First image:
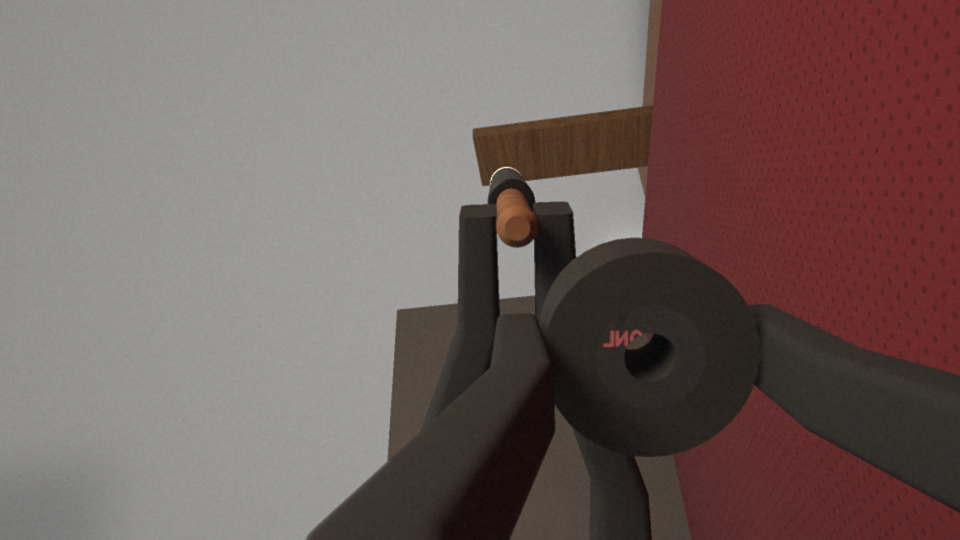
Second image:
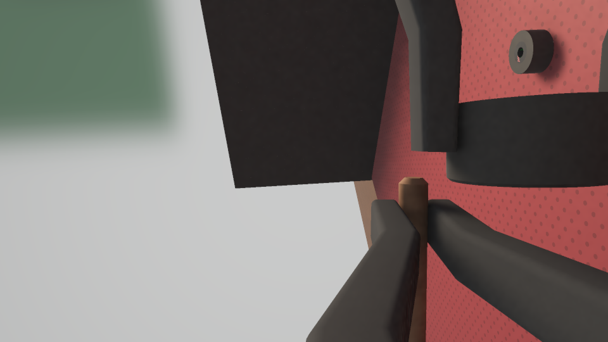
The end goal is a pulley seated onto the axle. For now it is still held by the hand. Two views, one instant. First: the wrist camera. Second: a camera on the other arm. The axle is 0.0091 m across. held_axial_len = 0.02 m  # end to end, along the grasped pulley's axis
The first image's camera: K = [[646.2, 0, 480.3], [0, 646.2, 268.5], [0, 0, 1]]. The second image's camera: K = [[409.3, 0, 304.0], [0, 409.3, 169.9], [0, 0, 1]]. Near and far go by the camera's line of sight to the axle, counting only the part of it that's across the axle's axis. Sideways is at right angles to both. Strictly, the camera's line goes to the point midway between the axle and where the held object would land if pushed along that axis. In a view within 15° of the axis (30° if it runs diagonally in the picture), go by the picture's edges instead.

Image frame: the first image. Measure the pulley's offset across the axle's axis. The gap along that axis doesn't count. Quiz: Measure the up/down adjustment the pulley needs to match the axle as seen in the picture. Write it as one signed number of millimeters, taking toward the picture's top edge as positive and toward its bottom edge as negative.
+21.7 mm

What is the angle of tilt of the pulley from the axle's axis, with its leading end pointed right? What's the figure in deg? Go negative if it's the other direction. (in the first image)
1.9

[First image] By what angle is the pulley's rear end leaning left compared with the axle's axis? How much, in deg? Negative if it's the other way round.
1.9
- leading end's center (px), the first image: (632, 328)
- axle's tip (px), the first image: (517, 228)
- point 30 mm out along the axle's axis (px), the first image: (522, 250)
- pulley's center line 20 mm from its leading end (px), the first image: (650, 357)
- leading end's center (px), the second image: (528, 179)
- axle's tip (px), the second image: (413, 177)
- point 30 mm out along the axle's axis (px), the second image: (414, 82)
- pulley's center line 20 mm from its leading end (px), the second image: (527, 101)
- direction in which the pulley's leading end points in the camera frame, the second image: [0.04, 1.00, 0.07]
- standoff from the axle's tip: 1.5 mm
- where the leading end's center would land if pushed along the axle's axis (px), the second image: (527, 184)
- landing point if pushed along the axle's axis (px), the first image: (630, 326)

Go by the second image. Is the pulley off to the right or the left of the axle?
It's off to the right.

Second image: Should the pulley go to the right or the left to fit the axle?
It should go to the left.
